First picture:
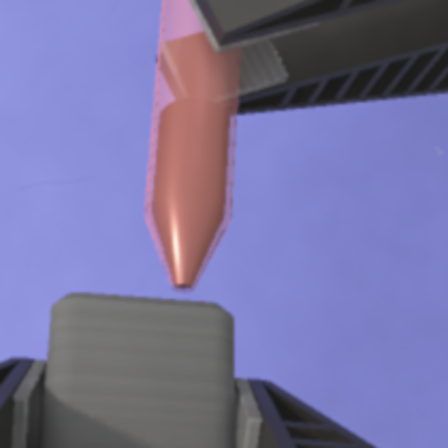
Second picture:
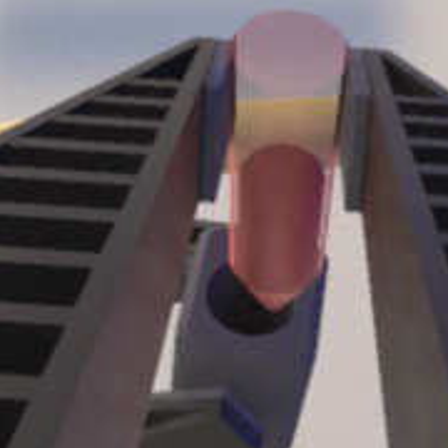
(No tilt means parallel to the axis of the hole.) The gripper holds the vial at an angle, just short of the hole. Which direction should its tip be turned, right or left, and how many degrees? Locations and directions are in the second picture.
Left, 4 degrees

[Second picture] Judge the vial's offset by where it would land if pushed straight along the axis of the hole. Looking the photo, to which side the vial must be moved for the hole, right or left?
Left

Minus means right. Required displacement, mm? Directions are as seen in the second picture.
4 mm

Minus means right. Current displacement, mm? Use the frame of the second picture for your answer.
-4 mm

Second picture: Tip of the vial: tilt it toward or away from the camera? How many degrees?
Toward, 2°

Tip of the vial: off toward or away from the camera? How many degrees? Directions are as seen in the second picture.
Away, 2°

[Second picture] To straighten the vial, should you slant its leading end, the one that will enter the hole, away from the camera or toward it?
toward

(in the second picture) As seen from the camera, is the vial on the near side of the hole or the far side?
near

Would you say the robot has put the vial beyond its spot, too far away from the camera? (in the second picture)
No
